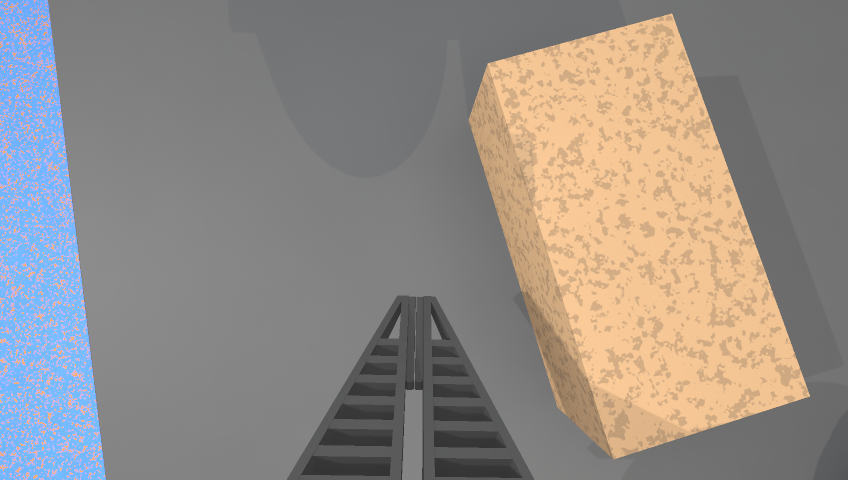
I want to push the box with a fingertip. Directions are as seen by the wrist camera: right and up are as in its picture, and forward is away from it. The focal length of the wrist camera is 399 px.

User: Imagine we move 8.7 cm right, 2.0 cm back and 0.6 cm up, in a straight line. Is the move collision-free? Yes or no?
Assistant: Yes
